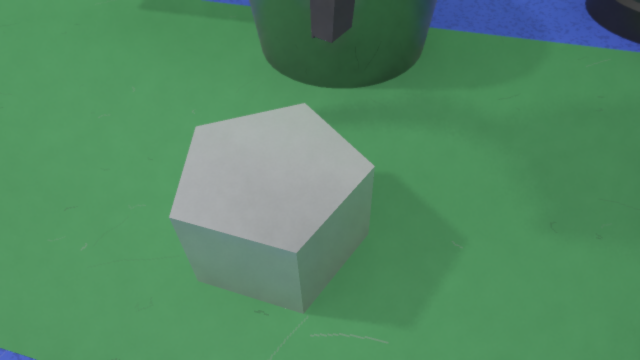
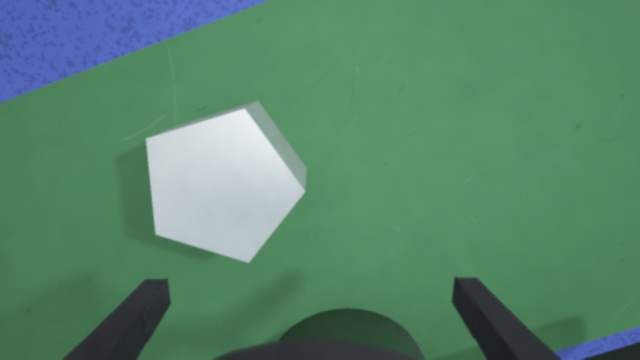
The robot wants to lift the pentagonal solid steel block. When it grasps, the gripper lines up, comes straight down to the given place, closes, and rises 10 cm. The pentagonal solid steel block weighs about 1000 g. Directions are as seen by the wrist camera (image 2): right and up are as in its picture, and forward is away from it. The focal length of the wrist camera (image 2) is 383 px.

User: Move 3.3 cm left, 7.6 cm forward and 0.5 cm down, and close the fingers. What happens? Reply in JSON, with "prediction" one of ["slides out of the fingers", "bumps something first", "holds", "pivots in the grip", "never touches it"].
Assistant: {"prediction": "never touches it"}

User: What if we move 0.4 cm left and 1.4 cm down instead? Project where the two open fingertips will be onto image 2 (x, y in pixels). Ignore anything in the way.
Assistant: [157, 332] and [441, 330]

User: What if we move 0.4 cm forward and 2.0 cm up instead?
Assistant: [174, 230] and [448, 230]

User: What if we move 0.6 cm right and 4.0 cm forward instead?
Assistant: [219, 264] and [436, 263]

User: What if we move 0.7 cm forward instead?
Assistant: [177, 285] and [447, 283]

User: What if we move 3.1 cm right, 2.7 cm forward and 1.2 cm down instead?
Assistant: [271, 300] and [505, 299]

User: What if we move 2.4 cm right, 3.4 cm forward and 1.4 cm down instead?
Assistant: [257, 299] and [481, 297]

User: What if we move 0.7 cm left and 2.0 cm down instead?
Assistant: [148, 350] and [432, 347]

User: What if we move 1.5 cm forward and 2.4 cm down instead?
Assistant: [185, 342] and [439, 340]
